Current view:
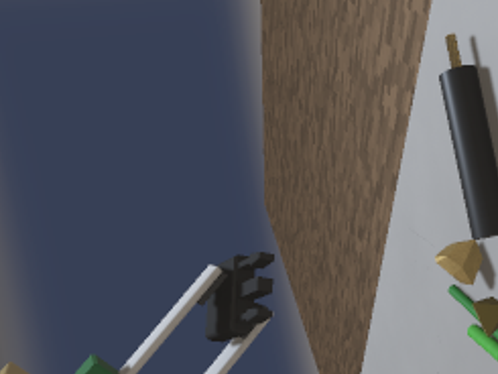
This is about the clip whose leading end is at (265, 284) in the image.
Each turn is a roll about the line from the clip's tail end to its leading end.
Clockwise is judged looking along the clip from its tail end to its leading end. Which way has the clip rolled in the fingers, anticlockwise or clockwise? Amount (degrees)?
30 degrees clockwise
